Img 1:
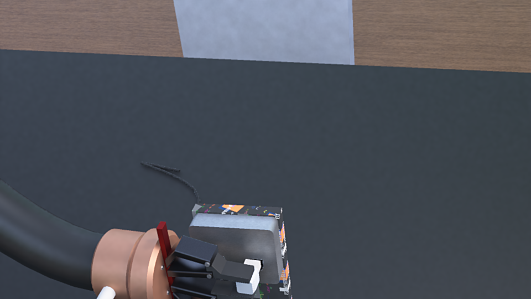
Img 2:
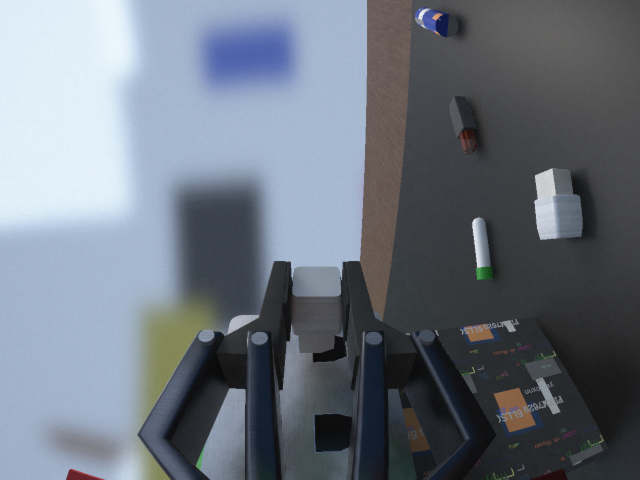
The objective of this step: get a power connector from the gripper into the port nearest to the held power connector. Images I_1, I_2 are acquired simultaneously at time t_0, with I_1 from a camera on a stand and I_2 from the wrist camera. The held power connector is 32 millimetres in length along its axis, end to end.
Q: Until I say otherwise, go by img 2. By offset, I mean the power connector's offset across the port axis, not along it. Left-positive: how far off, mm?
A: 5.0 mm
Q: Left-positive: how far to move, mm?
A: -5.0 mm
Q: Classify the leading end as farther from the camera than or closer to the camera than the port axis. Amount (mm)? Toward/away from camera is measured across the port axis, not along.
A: 0.4 mm closer
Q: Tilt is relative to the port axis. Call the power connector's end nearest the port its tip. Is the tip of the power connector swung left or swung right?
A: It's swung left.
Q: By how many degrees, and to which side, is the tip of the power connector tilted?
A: 2.1° to the left
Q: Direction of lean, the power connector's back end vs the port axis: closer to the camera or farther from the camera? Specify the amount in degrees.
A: 3.1 degrees closer
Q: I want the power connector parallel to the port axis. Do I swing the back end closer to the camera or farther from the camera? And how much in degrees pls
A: 3.1 degrees farther
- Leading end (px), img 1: (253, 264)
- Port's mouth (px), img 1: (256, 264)
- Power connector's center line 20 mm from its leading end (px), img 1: (247, 278)
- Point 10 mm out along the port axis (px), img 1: (253, 271)
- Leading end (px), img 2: (316, 338)
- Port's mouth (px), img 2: (329, 347)
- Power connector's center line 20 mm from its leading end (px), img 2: (316, 304)
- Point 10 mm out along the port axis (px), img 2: (328, 331)
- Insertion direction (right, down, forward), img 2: [0.04, 0.86, 0.51]
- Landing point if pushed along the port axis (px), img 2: (317, 349)
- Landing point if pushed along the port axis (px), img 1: (255, 260)
